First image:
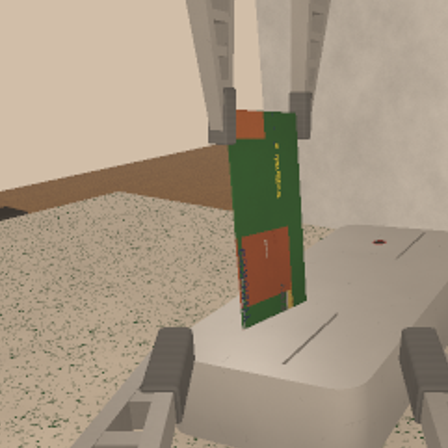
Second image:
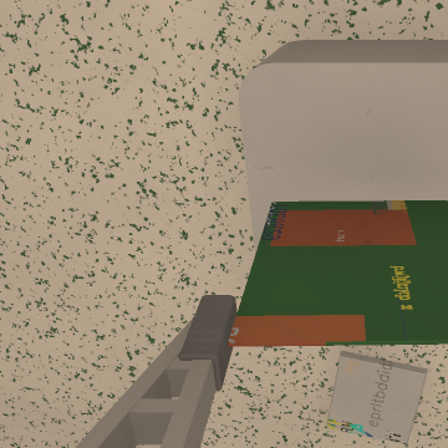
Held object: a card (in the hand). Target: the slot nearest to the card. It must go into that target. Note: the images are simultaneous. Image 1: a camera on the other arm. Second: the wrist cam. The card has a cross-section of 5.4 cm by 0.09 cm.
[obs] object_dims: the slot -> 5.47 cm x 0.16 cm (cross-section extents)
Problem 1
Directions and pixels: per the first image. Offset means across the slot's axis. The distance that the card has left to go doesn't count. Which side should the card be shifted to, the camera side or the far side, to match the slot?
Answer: The camera side, 8 mm.
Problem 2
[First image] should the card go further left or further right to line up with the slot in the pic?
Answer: further right
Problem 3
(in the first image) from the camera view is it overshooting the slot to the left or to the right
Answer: to the left
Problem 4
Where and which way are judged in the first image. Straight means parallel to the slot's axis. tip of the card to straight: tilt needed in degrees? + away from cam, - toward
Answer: +10°
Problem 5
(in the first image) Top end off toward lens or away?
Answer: away
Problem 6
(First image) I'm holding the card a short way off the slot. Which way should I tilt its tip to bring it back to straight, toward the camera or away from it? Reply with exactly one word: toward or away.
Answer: away
